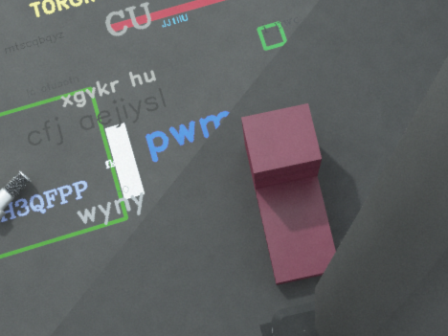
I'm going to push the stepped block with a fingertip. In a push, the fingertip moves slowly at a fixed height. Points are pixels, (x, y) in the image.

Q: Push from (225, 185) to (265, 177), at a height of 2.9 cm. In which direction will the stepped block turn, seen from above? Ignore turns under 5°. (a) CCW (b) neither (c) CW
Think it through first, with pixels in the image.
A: In the image, it goes mostly right.
The center of mass is at (285, 174).
The push's line passes through the center of mass.
Pushing right, through the center of mass, slides it with almost no turn.
Answer: b
